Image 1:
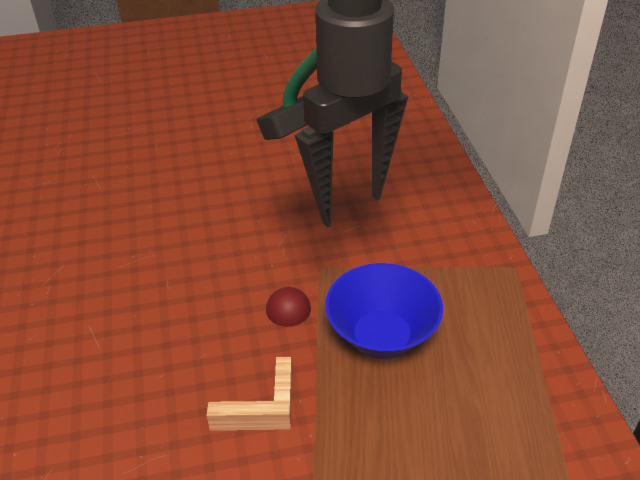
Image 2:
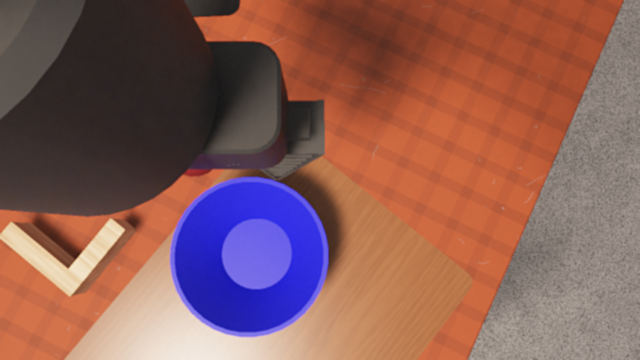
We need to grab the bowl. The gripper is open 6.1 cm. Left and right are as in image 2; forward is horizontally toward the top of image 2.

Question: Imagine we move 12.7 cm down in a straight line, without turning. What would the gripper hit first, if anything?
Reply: The bowl
